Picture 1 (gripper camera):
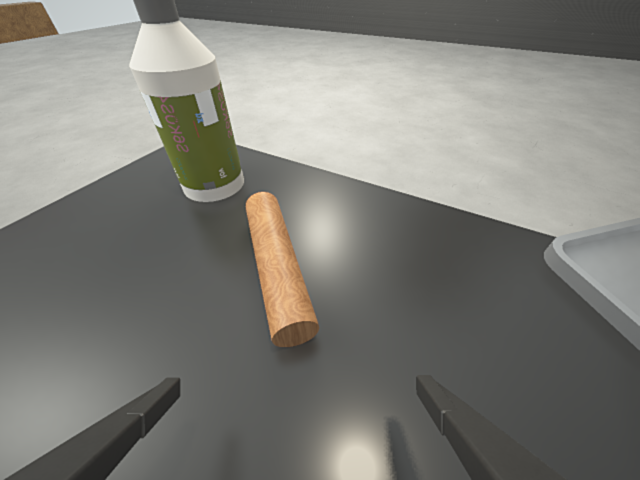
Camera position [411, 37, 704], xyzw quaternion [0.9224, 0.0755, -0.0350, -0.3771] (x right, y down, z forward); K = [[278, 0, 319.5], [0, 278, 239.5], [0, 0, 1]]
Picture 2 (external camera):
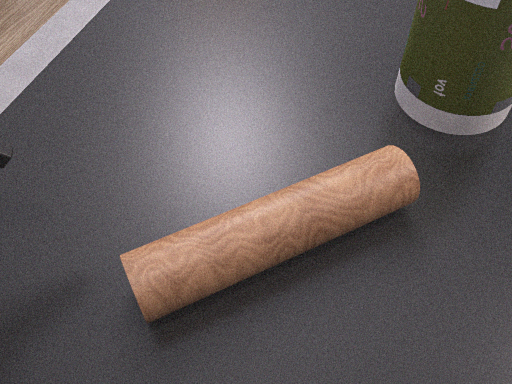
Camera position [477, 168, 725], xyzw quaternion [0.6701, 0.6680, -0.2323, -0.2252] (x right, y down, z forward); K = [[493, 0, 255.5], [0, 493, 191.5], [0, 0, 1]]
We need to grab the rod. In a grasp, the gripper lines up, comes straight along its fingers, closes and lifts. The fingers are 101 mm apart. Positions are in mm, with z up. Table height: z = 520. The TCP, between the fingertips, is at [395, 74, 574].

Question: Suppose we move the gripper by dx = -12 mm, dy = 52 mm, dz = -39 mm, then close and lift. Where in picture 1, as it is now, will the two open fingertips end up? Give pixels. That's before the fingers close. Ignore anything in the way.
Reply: [225, 319] and [377, 317]

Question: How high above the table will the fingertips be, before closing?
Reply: 16 mm

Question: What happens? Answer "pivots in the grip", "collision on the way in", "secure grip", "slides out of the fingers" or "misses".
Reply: secure grip
